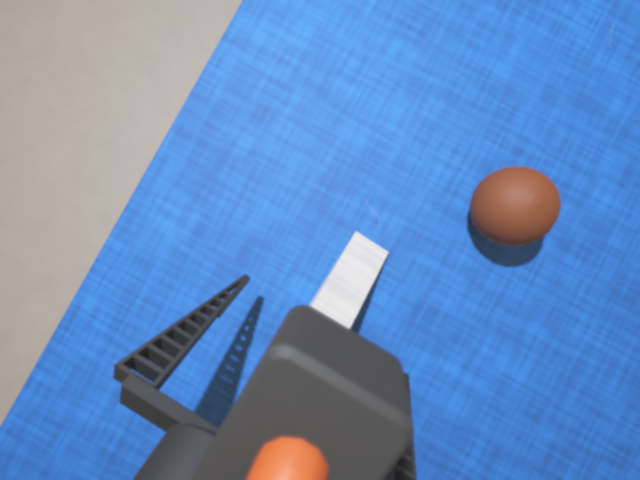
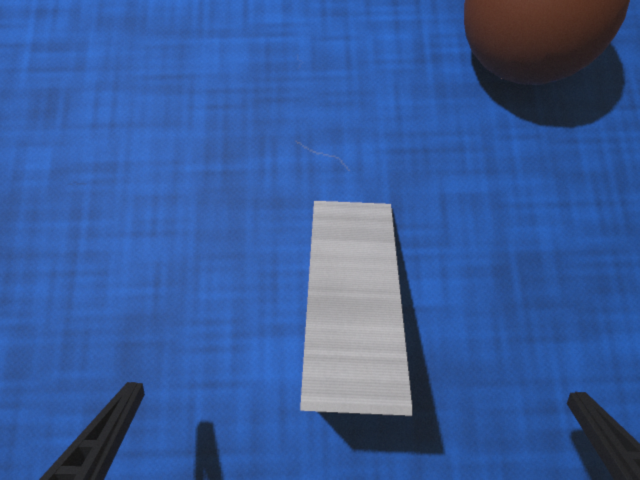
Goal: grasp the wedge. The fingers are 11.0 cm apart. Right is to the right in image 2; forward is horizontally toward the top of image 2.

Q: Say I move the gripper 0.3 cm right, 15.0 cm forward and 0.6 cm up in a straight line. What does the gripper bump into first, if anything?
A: The ball
